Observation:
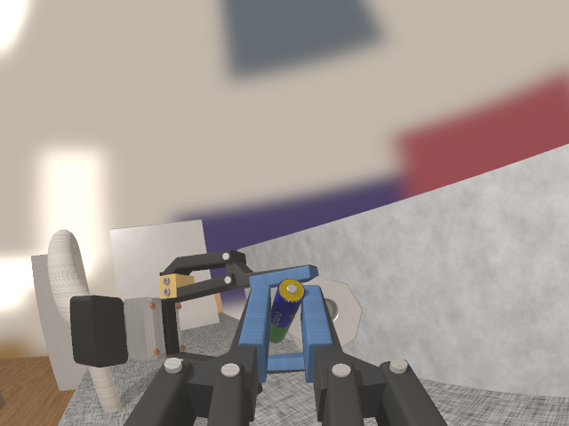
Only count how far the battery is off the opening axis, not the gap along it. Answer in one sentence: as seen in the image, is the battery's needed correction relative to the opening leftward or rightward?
Its needed correction is rightward.
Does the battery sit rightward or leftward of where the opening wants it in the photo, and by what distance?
Leftward, 26.6 mm
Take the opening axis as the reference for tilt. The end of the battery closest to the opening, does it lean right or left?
It leans left.
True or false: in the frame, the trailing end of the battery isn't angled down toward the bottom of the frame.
True
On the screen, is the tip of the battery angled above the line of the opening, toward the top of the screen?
No
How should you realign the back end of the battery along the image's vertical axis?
Tilt it down
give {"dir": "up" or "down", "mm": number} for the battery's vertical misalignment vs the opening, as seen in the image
{"dir": "down", "mm": 11.2}
